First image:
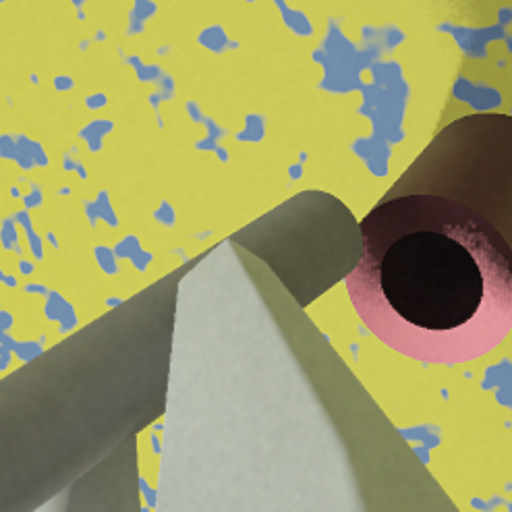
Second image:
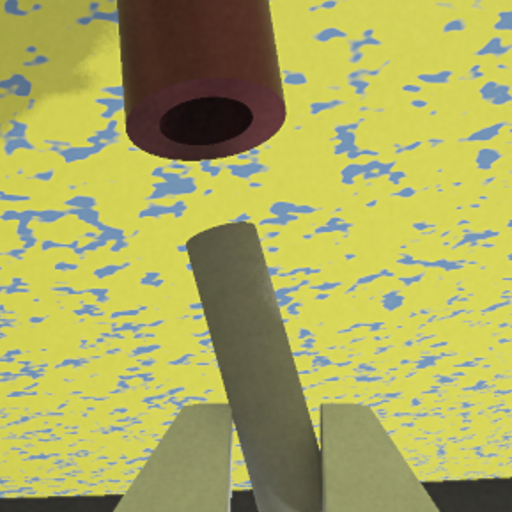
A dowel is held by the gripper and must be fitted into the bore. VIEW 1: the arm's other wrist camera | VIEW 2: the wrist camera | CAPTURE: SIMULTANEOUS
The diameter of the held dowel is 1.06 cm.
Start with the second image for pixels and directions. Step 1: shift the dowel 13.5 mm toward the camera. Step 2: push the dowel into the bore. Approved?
No. Tilt the dowel's rear end 8 degrees left and 7 degrees toward the camera, pivoting on its tip. Then make that move, and slide it straight in.
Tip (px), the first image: [321, 234]
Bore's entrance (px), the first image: [431, 281]
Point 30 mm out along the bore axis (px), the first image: [346, 406]
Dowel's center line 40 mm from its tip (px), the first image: [78, 402]
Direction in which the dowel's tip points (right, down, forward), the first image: [0.63, -0.45, 0.64]
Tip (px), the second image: [220, 236]
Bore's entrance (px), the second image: [206, 122]
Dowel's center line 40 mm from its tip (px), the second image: [295, 502]
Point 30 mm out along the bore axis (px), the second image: [230, 325]
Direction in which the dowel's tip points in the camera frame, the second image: [-0.27, -0.96, 0.11]
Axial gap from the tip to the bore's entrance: 11.5 mm
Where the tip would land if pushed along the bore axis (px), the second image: [212, 167]
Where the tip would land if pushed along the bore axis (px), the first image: [355, 198]
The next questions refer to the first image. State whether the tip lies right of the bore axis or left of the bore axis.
Left
